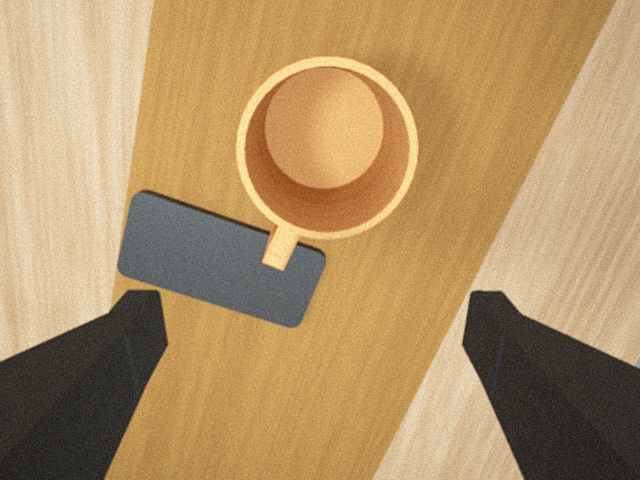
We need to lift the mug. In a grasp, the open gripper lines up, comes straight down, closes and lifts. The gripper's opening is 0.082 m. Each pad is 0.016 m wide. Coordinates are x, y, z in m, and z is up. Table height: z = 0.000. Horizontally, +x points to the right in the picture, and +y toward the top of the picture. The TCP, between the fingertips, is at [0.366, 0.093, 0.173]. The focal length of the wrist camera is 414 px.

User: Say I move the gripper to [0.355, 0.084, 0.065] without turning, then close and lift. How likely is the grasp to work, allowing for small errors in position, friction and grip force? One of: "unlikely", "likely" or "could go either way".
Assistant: unlikely
